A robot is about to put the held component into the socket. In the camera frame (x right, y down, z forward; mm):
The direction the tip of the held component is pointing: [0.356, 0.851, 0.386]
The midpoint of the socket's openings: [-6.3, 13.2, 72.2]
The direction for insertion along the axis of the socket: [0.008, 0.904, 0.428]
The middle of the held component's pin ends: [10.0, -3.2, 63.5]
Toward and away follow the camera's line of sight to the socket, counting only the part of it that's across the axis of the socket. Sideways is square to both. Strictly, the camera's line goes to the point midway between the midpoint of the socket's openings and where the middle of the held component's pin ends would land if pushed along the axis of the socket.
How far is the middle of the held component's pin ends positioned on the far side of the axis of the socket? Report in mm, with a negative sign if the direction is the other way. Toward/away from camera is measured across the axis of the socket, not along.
-0.5
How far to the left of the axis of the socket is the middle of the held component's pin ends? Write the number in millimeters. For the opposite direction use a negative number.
-16.4
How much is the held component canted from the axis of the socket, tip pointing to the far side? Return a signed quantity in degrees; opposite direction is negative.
0
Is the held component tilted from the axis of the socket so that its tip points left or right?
right
